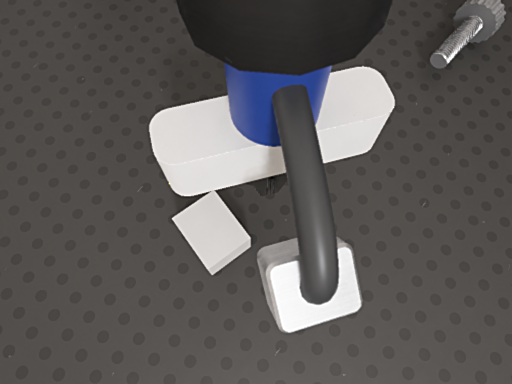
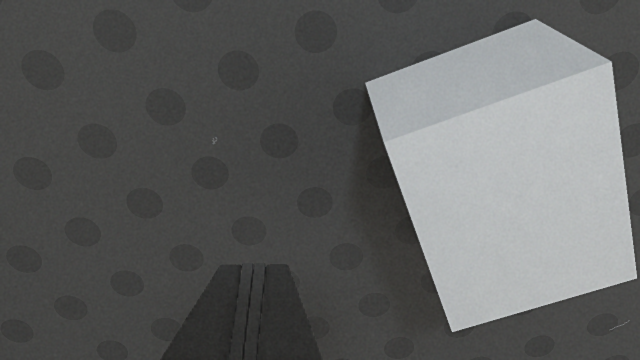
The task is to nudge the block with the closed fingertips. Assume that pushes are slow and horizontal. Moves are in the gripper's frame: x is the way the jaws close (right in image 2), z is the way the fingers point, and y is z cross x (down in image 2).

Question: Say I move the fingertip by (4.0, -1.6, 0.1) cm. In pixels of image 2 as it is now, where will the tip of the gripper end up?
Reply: (466, 205)

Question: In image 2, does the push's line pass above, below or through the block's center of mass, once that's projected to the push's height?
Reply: Through it

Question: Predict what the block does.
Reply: It slides along with almost no turn.

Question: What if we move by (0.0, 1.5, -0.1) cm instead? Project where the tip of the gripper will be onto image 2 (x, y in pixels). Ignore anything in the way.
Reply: (258, 329)

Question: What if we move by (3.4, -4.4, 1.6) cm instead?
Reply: (436, 31)

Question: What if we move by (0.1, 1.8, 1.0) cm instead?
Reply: (267, 300)

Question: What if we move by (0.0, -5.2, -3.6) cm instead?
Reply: (191, 129)
